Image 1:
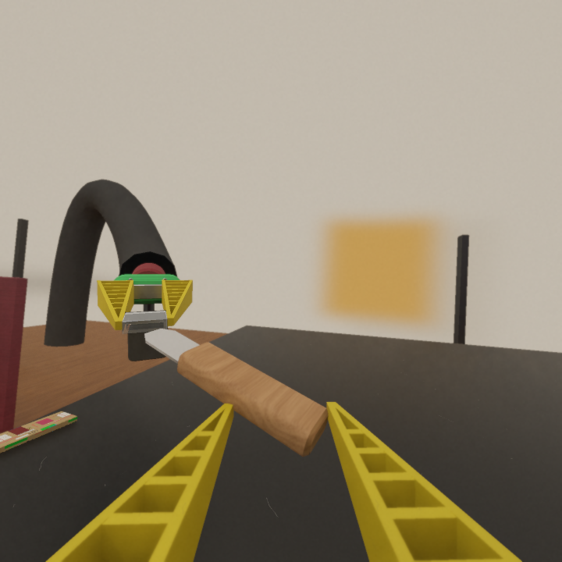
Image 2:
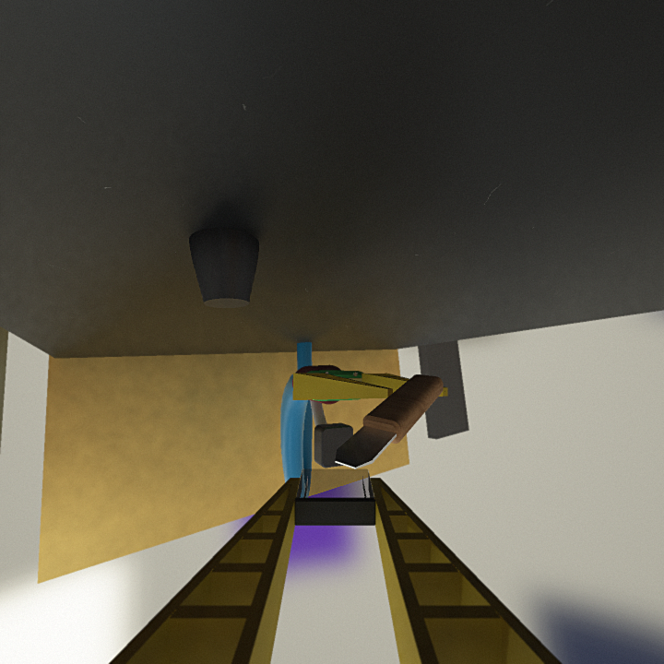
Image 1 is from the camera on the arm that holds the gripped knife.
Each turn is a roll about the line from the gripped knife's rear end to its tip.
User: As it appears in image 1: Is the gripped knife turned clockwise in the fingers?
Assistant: yes

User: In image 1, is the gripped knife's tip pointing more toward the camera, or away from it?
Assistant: away

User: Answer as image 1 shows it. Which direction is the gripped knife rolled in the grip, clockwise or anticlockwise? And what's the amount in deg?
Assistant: clockwise, 23°
